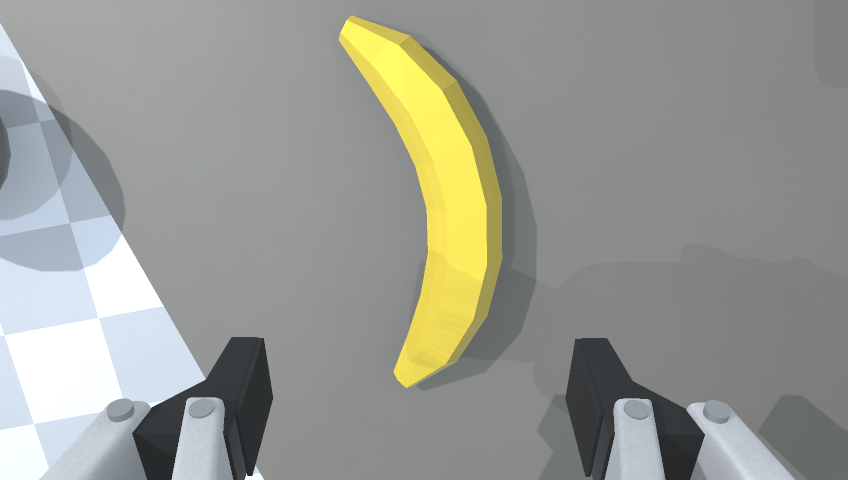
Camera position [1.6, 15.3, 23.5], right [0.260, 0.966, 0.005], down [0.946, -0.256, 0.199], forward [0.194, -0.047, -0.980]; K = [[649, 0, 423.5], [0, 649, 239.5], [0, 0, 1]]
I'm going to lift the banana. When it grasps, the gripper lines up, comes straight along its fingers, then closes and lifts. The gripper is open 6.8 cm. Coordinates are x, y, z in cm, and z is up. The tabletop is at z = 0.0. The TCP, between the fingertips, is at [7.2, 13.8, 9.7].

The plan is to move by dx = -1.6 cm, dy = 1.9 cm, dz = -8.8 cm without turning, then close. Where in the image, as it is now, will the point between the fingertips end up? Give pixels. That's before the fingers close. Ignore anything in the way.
[459, 217]

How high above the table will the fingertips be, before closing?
0.9 cm

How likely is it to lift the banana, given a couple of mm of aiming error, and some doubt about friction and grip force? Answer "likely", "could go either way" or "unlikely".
likely

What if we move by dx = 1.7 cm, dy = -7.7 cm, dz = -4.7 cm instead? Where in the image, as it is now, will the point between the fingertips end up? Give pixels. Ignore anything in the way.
[192, 419]

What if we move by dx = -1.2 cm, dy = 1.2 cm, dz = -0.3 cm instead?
[458, 300]
